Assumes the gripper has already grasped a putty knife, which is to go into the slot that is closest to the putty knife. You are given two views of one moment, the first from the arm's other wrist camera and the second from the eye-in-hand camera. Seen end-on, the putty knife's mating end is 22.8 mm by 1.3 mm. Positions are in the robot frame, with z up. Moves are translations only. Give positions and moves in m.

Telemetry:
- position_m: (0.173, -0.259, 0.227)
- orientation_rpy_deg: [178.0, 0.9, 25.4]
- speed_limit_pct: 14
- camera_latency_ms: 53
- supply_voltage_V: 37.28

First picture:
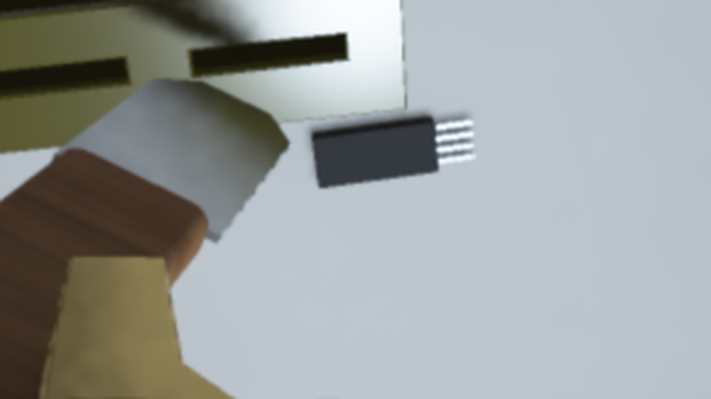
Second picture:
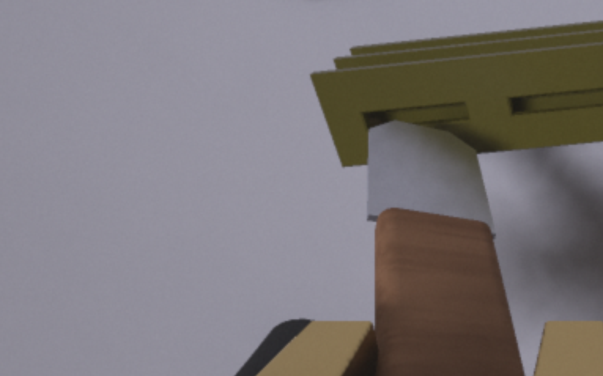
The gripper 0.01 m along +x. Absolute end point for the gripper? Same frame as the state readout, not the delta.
(0.183, -0.259, 0.227)
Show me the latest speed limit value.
14%
